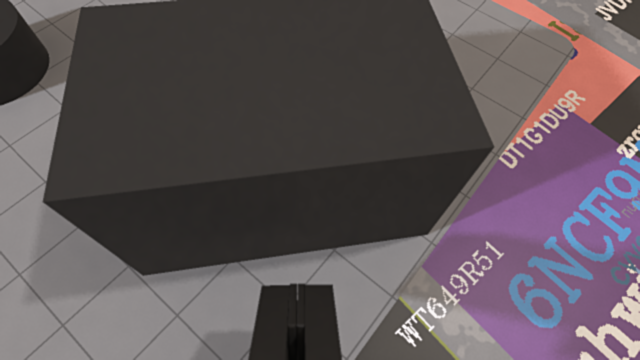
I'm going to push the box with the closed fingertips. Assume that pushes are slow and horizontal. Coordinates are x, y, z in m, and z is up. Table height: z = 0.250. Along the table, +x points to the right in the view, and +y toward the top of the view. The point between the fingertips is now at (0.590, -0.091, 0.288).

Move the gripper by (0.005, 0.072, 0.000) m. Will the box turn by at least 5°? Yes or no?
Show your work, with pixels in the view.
The push goes from (297, 311) to (313, 131).
In the view, it goes mostly up.
The center of mass is at (276, 135).
The push's line passes right of the center of mass.
Pushing up, right of the center of mass, turns it counterclockwise.
Answer: Yes
